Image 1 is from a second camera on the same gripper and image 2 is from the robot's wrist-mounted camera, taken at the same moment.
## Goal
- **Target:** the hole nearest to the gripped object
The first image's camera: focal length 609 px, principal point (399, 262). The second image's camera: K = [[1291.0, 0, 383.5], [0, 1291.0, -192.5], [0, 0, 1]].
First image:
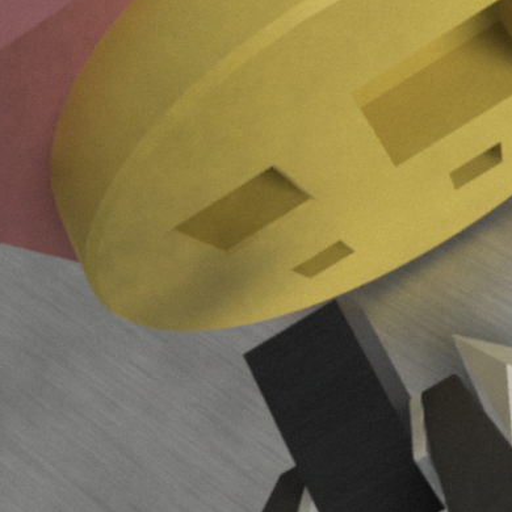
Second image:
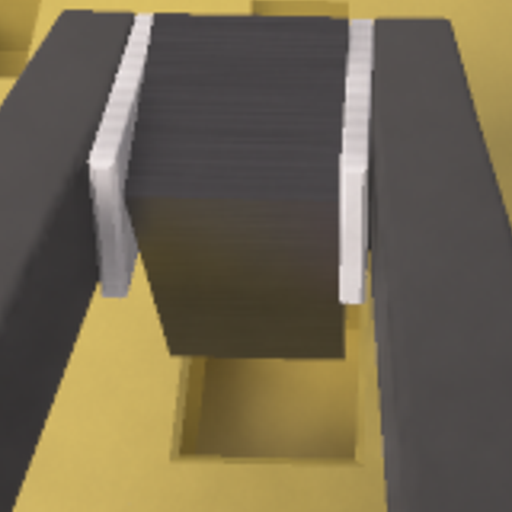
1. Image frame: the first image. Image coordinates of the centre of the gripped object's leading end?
(307, 330)

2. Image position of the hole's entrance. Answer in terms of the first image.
(247, 216)

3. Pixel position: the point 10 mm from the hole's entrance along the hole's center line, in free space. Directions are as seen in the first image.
(269, 258)

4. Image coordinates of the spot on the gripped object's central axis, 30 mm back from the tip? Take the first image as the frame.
(383, 478)

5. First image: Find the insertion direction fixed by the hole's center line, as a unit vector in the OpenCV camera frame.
[-0.48, -0.84, 0.25]

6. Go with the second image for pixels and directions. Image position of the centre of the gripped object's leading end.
(264, 273)

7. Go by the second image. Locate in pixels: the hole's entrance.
(273, 364)

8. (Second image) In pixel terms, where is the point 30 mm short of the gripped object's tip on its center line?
(247, 144)

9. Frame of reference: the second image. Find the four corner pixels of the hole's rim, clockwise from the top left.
(198, 278), (360, 282), (355, 457), (178, 453)

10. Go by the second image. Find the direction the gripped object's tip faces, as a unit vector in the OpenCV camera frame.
[-0.01, 0.68, 0.73]

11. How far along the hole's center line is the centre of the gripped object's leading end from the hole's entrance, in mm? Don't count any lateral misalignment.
25.7 mm

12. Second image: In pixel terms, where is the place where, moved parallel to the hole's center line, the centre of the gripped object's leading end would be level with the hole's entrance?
(275, 355)

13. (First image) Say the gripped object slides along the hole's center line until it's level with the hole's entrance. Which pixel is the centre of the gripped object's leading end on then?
(249, 217)

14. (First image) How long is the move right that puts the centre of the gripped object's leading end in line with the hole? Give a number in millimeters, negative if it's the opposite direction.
-0.1

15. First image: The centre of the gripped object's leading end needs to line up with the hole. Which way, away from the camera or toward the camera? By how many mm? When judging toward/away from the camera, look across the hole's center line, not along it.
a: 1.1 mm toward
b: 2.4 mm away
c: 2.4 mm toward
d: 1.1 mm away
a

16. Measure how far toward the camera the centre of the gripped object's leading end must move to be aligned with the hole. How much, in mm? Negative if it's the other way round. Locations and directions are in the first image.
1.1
